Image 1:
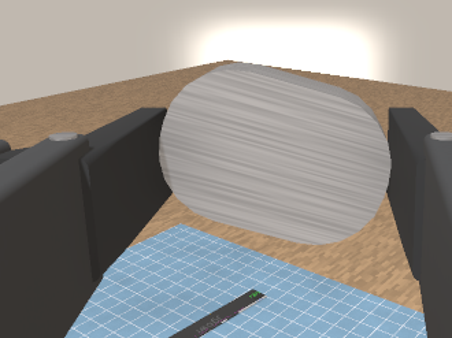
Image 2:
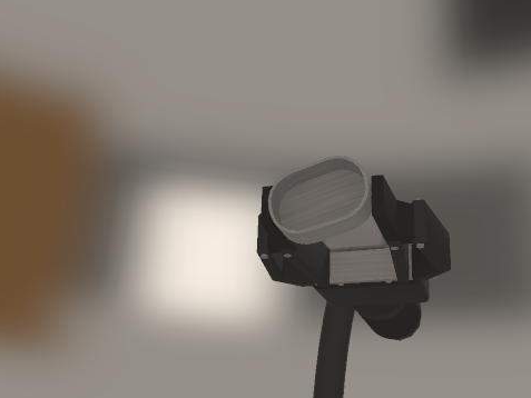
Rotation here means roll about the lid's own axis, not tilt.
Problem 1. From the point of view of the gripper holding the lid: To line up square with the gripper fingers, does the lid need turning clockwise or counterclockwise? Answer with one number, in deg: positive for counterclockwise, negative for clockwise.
+16

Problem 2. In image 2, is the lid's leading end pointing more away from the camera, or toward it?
Toward
